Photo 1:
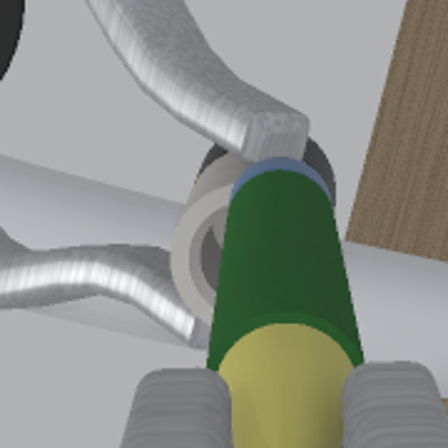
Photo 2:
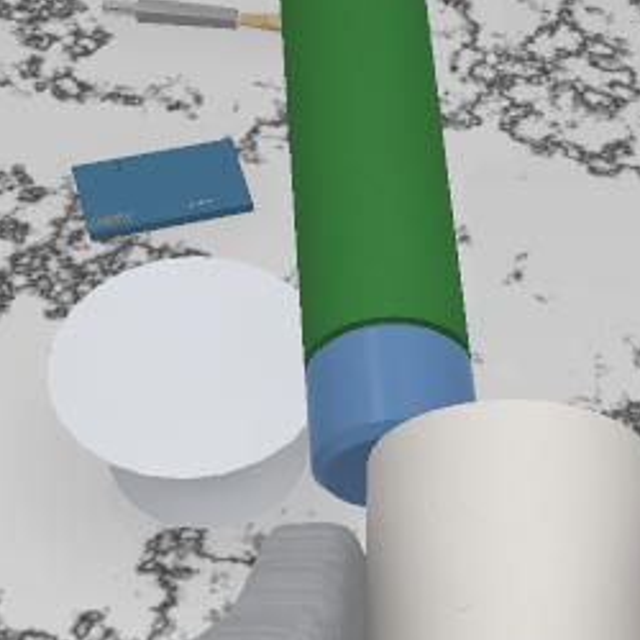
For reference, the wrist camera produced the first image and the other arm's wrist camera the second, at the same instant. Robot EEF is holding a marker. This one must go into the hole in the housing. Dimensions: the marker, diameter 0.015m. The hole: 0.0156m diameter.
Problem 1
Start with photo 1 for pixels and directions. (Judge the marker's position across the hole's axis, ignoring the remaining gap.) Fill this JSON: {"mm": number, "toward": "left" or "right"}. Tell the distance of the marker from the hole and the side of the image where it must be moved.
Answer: {"mm": 2.6, "toward": "left"}
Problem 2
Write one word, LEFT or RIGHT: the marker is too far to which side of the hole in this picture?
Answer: RIGHT
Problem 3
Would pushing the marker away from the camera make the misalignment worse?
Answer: No
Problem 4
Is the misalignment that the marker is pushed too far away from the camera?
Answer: No
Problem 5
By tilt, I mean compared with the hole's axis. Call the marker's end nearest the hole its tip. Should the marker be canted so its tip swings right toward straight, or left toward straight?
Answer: Right
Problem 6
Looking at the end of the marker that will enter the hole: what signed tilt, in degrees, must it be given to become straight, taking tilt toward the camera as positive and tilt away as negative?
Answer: 5°
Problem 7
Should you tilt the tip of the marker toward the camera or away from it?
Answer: toward
